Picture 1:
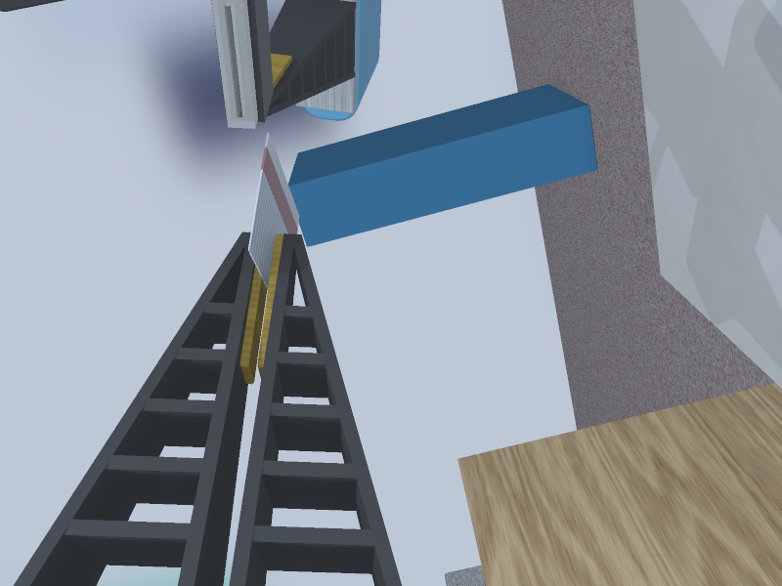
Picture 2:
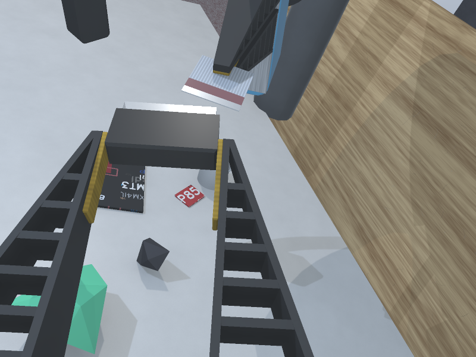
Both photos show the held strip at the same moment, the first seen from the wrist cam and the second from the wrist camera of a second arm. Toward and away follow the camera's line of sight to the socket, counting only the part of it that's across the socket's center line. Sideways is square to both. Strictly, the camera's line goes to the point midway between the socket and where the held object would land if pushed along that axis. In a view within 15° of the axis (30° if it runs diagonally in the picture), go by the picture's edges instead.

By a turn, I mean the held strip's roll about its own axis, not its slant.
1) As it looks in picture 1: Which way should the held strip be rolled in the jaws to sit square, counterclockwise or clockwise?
Clockwise

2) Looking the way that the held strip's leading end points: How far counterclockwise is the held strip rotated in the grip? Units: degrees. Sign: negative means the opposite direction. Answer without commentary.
9.7
